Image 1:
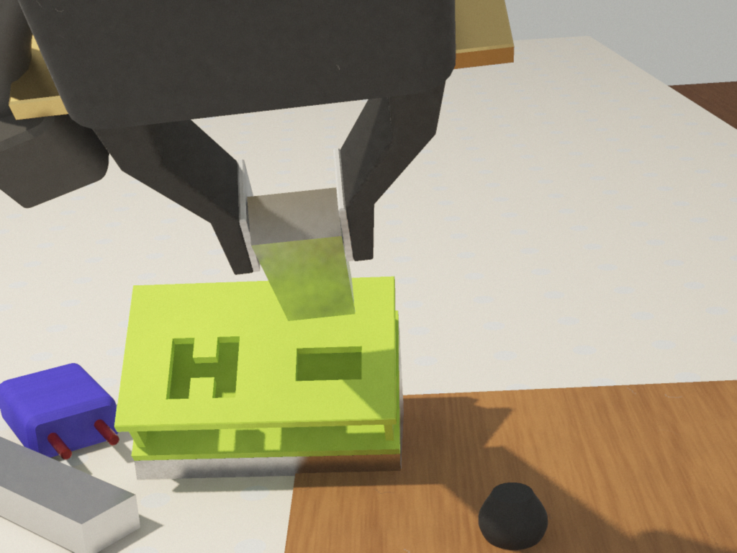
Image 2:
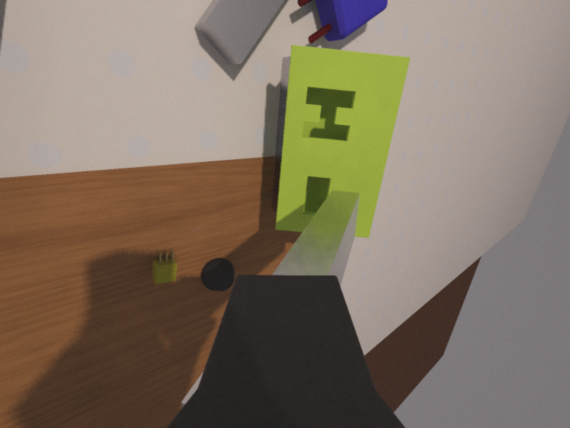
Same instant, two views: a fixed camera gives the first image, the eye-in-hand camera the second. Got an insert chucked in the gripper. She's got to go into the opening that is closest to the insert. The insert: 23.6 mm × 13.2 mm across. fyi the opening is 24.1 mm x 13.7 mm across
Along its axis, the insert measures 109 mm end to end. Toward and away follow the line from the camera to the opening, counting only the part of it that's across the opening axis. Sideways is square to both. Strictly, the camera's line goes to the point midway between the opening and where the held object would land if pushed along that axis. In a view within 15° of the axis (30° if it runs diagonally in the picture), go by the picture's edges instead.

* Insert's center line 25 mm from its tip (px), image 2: (334, 234)
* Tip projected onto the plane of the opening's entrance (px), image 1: (327, 337)
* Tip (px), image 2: (343, 213)
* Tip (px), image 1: (320, 299)

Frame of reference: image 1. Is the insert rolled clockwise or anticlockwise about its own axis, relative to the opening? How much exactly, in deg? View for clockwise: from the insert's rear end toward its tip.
5° anticlockwise

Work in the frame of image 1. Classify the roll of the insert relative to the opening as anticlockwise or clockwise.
Anticlockwise
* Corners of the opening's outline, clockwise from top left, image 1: (296, 348), (361, 346), (361, 379), (295, 381)
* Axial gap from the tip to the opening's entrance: 27.1 mm
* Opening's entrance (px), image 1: (328, 363)
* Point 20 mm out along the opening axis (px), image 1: (323, 336)
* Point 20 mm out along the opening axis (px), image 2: (320, 208)

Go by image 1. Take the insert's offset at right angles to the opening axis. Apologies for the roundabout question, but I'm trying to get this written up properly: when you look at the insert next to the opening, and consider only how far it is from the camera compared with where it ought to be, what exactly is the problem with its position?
It's too far from the camera

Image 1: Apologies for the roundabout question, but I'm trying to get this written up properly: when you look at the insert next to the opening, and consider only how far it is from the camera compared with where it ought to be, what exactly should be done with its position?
Move it closer to the camera

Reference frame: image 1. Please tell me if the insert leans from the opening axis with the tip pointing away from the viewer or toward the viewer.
Away

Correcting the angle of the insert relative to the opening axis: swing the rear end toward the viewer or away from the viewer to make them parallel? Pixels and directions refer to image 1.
Away
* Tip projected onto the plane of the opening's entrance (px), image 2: (334, 197)
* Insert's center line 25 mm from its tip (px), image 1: (315, 284)
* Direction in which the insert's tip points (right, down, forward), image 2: [0.35, -0.36, 0.87]
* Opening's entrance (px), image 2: (316, 196)
